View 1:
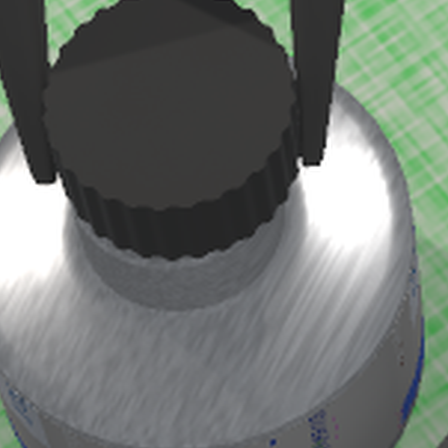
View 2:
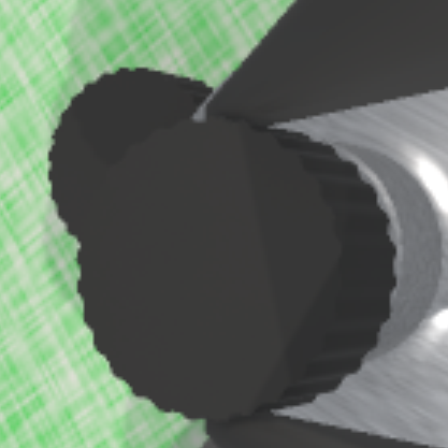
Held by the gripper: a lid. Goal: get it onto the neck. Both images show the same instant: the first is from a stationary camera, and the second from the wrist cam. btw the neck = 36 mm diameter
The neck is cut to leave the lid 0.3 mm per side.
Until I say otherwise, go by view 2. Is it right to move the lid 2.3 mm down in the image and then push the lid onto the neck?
No. That move goes the wrong way. Move the lid 2.3 mm up in the image. Then guide it straight on.
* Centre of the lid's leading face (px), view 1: [180, 149]
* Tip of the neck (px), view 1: [171, 170]
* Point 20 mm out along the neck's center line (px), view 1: [158, 115]
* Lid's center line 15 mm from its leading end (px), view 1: [171, 107]
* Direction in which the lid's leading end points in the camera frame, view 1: [0.03, 0.52, 0.85]
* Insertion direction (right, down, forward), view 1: [0.03, 0.52, 0.85]
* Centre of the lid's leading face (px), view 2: [264, 269]
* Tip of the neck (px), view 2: [288, 253]
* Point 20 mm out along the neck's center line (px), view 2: [226, 252]
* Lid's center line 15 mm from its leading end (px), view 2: [215, 269]
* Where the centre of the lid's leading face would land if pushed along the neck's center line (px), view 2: [288, 269]
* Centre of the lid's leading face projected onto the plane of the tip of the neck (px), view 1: [185, 170]
